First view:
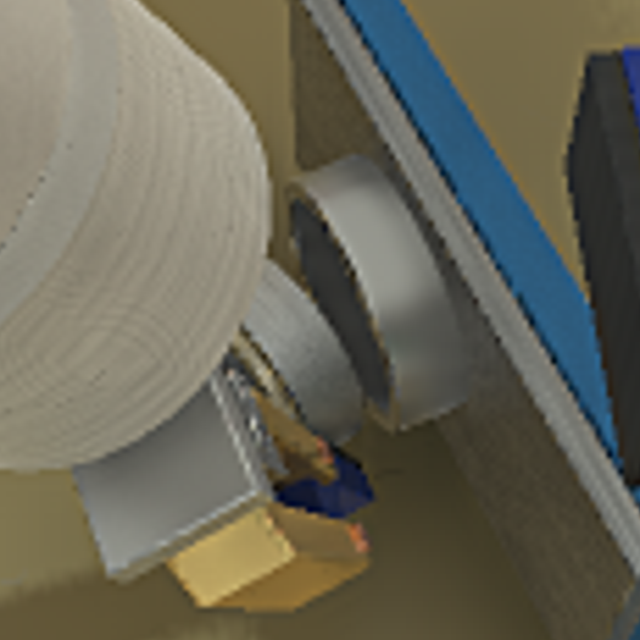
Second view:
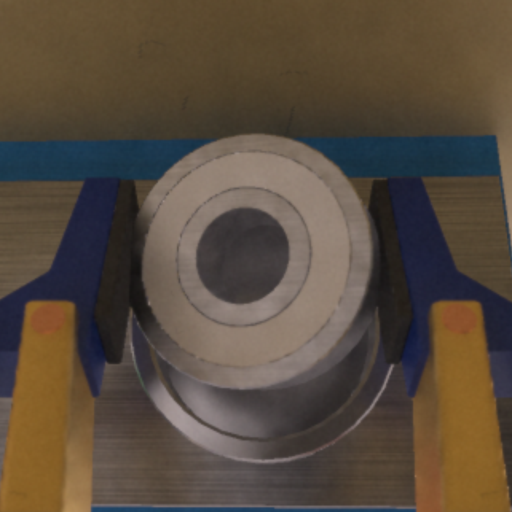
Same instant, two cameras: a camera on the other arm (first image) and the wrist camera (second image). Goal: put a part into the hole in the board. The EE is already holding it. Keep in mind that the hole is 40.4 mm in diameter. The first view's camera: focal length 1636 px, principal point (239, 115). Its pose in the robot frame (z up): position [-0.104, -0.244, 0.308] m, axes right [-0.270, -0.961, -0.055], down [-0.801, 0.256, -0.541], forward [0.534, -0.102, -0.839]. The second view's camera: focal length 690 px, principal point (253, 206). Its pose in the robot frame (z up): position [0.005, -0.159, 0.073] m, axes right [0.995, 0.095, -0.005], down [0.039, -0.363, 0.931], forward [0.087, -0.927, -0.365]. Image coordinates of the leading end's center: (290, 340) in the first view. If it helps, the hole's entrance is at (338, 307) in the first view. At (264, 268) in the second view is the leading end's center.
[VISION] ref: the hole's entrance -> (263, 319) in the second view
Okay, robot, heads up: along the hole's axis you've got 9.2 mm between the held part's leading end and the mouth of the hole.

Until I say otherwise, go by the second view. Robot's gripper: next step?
Tilt the part's tail end 15.5° right and 5.7° up in the image, pivoting on its leading end. Move the part 0.5 mm left and 6.8 mm down in the image. Then slide it straight in.
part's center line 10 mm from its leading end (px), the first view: (247, 371)
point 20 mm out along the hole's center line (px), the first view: (234, 350)
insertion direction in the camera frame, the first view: [0.92, -0.36, 0.17]
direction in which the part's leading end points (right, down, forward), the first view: [0.78, -0.49, 0.39]
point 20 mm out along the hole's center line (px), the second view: (259, 291)
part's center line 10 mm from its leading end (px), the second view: (246, 257)
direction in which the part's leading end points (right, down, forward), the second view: [0.30, 0.25, 0.92]
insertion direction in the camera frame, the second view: [0.04, 0.36, 0.93]
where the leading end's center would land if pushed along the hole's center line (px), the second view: (265, 282)
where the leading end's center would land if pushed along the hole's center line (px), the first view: (337, 321)

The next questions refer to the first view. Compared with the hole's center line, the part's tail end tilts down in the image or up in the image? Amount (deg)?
11.7° down
